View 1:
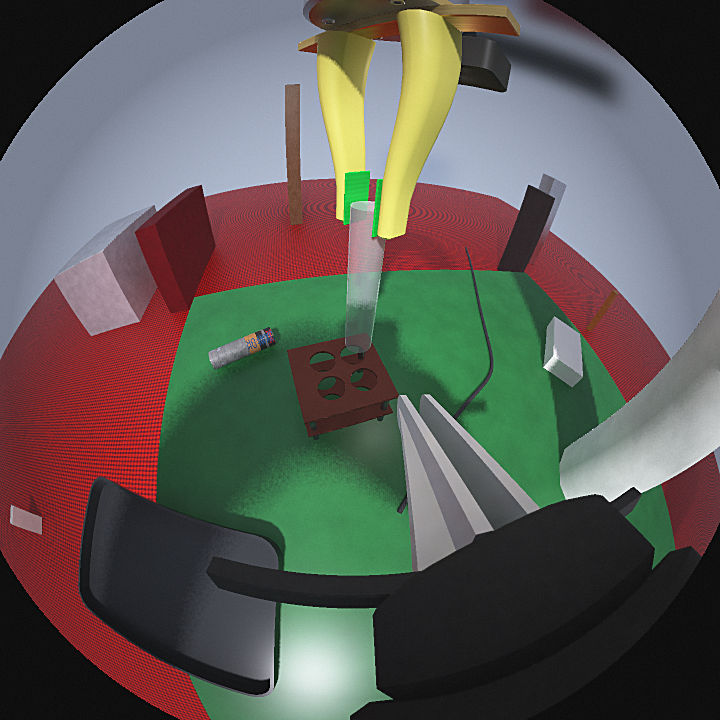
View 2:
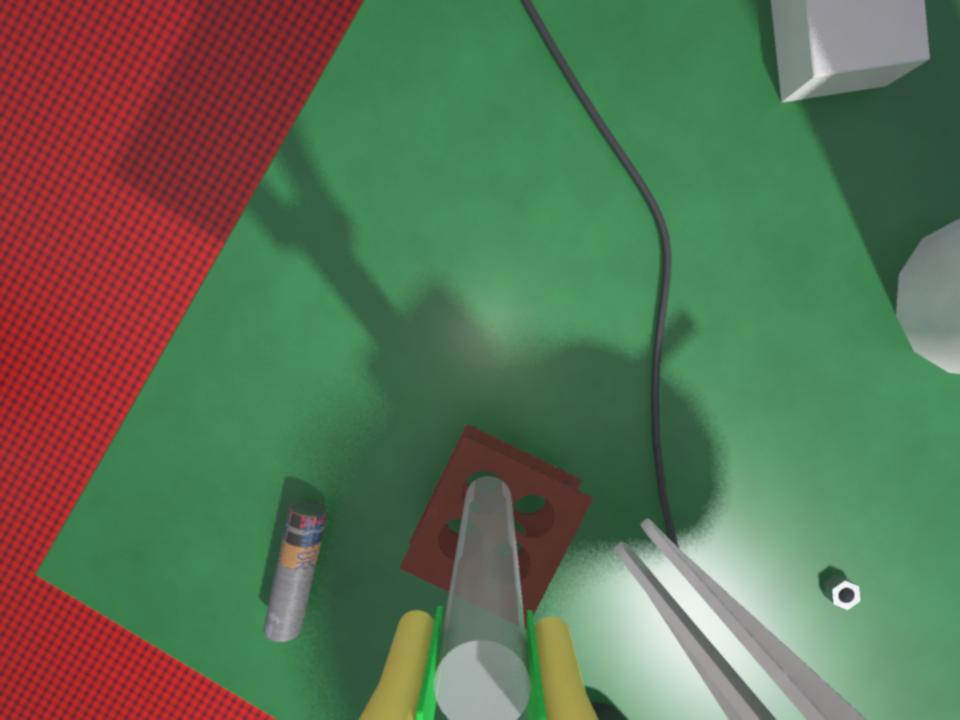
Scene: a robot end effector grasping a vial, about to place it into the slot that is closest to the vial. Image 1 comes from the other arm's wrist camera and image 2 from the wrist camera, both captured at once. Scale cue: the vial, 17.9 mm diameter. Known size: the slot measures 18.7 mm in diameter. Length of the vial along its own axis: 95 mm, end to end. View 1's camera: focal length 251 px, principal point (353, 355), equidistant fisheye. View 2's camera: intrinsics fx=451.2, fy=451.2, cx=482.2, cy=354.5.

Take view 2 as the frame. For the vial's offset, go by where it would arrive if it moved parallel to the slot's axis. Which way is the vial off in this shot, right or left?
It's off to the right.
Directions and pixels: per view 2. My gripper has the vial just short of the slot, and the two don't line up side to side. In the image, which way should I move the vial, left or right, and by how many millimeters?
Left, 2.0 mm
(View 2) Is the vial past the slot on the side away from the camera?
No
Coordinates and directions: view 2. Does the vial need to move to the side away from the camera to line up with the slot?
Yes
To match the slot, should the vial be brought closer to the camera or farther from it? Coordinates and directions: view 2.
Farther
